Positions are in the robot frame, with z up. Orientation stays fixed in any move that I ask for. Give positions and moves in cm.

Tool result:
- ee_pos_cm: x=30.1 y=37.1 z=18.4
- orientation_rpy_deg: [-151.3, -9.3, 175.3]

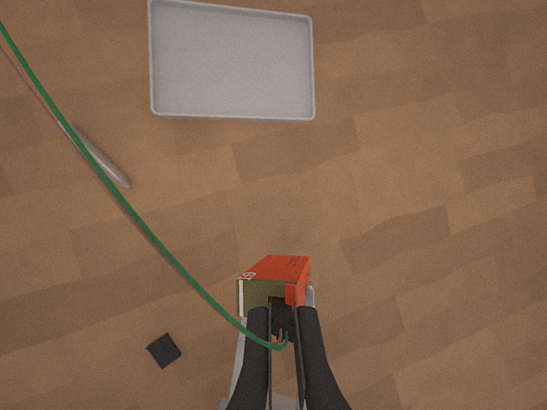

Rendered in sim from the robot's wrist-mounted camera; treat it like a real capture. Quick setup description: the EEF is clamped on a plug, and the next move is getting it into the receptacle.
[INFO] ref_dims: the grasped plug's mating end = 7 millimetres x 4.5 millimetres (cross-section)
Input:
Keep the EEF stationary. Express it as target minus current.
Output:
x=0.0 y=0.0 z=0.0
